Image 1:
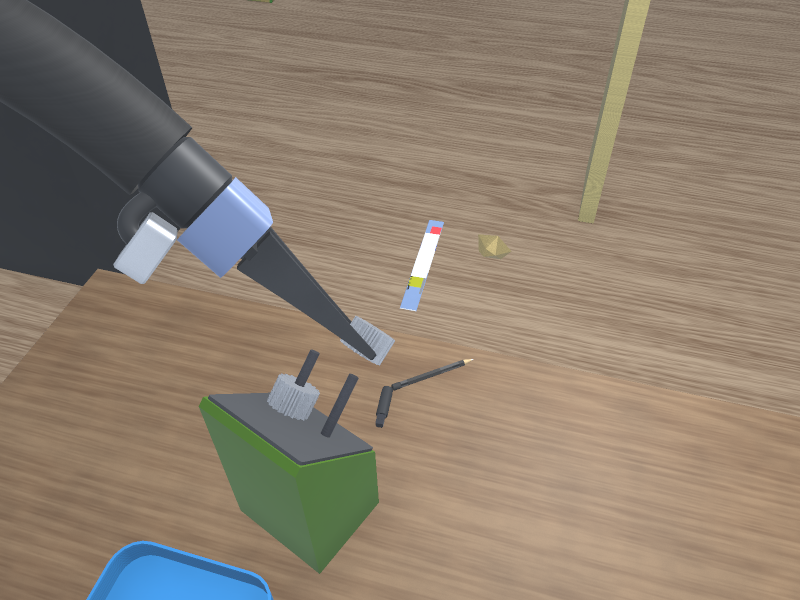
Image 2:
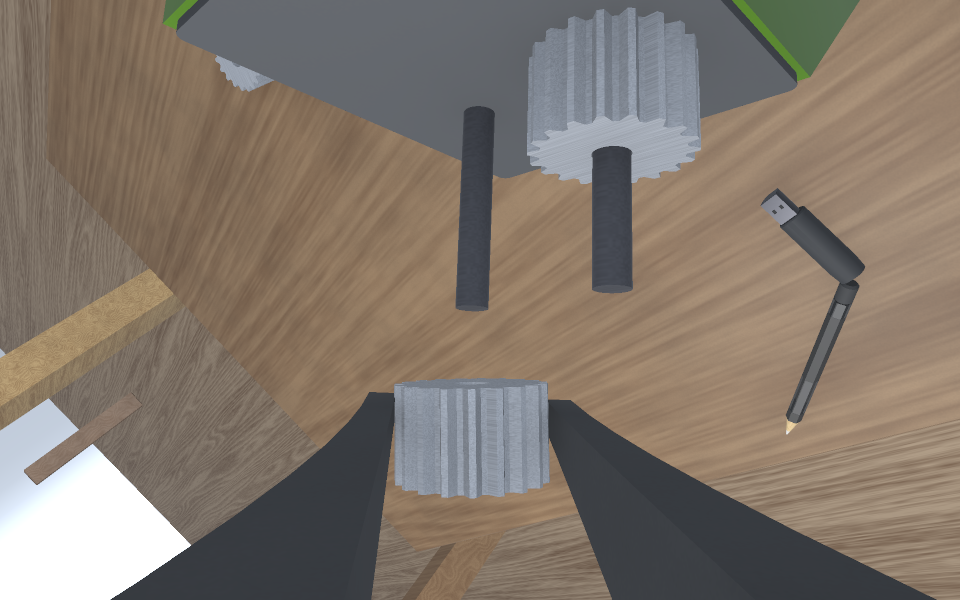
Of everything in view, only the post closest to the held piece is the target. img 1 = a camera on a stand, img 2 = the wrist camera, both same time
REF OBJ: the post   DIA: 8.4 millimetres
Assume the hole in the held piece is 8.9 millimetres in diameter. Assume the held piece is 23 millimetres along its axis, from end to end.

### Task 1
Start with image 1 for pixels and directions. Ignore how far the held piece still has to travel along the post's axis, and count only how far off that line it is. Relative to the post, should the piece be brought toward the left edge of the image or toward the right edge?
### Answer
It should be brought toward the right edge.
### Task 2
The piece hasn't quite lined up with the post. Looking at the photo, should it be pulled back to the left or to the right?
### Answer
It should be pulled back to the right.
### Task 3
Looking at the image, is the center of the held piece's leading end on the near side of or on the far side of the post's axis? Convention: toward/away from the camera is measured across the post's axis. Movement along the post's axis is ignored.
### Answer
near side
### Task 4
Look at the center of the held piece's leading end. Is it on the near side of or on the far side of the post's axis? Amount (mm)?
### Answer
near side, 1 mm
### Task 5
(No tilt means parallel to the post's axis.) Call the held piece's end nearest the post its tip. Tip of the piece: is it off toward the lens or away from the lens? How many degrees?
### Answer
Toward the lens, 5°
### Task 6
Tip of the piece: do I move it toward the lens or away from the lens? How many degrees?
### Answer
Away from the lens, 5°
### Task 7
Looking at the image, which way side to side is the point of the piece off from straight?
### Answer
Left
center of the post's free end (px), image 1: (353, 376)
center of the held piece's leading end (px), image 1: (360, 352)
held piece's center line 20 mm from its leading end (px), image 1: (373, 331)
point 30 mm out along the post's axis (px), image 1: (370, 342)
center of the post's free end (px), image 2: (471, 308)
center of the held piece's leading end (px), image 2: (470, 383)
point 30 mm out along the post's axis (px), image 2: (467, 428)
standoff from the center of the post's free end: 19 mm
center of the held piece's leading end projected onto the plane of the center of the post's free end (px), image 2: (473, 305)
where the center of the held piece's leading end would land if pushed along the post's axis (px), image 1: (349, 374)
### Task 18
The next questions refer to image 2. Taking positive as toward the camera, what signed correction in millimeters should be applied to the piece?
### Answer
-4 mm
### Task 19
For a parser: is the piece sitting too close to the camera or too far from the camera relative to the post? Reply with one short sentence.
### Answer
It is too close to the camera.
